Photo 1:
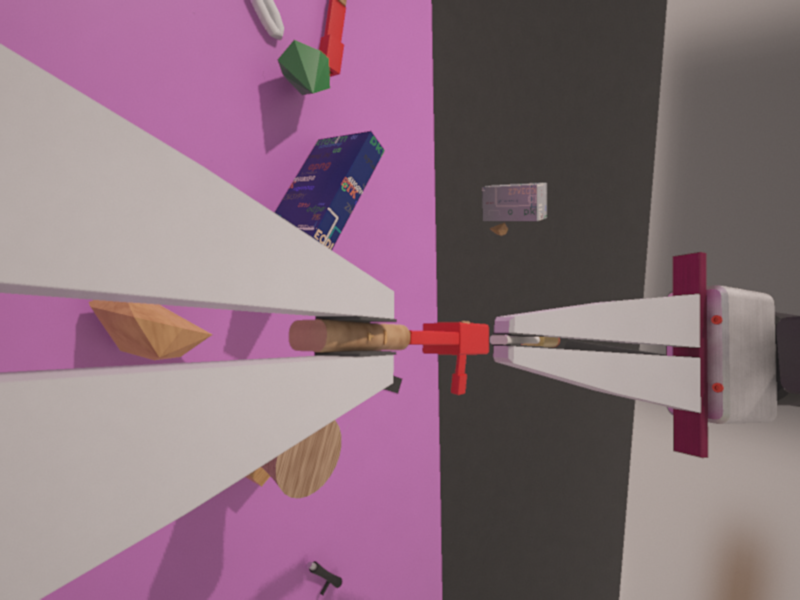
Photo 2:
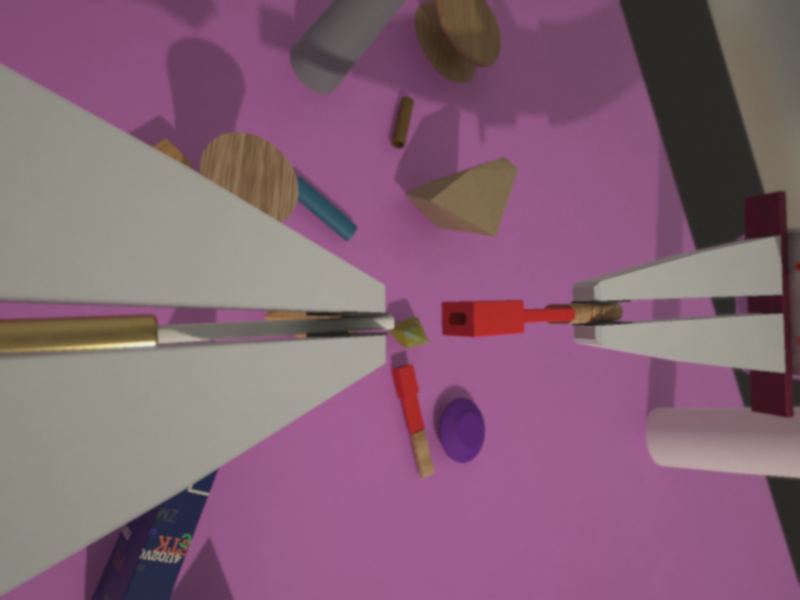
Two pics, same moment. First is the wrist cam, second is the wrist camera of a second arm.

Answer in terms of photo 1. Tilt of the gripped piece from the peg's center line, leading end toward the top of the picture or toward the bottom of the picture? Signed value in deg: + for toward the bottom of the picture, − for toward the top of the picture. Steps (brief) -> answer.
Leading end at (470, 339)
50 mm back along its center line: (387, 337)
If it were straight, that would be at (401, 338)
The difference has a component of 1.5 px toward the top of the picture
At about 3.71 px/mm, that's 1.5 / 3.71 = 0.4 mm
Its back end leans asin(0.4 / 50) = 0° that way
Answer: 0

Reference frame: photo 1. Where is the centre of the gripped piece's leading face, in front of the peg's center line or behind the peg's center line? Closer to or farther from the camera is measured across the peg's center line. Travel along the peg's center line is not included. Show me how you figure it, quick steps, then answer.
Photo 1: leading end at (470, 339), peg at (498, 339)
Photo 2: leading end at (456, 318), peg at (387, 322)
Let g be the gap along the axis, d the offset away from photo 1's camera, and s the offset downward in photo 1
s ≈ -0.3 mm
In photo 1 it looks 10.0 mm out along the axis: 0.31 g + 0.95 d = 10.0
In photo 2 it looks 20.3 mm out along the axis: 0.88 g - 0.48 d + 0.03 s = 20.3
Solving: g = 24.5 mm, d = 2.5 mm
Answer: Behind

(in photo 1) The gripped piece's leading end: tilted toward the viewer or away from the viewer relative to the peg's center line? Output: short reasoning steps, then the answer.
Leading end at (470, 339)
50 mm back along its center line: (387, 337)
If it were straight, that would be at (401, 338)
The difference has a component of 14.7 px away from the viewer
At about 3.18 px/mm, that's 14.7 / 3.18 = 4.6 mm
Its back end leans asin(4.6 / 50) = 5° that way, so its leading end points toward the viewer
Answer: Toward

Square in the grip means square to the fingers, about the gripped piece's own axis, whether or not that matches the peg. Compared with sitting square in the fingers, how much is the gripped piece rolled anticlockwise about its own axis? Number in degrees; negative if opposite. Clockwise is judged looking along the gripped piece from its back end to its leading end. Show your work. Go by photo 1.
Across its leading end, its midline runs from (470, 353) to (470, 324)
Square in the fingers, that would run from (470, 353) to (470, 324)
So it's rolled about 0°
Answer: 0
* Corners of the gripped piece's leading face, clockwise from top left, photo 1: (453, 325), (488, 324), (488, 353), (453, 352)
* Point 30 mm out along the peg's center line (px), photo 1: (471, 339)
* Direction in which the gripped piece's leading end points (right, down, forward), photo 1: [0.58, 0.08, 0.81]
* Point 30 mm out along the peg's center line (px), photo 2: (477, 317)
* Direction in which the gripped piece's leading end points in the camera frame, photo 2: [-0.81, 0.01, -0.58]
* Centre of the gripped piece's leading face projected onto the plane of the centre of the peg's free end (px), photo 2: (382, 322)
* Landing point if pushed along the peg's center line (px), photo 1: (492, 339)

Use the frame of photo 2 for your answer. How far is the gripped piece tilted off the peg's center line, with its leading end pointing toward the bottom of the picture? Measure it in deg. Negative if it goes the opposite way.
0

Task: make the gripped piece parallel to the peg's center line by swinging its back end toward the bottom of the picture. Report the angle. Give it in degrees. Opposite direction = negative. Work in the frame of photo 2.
0
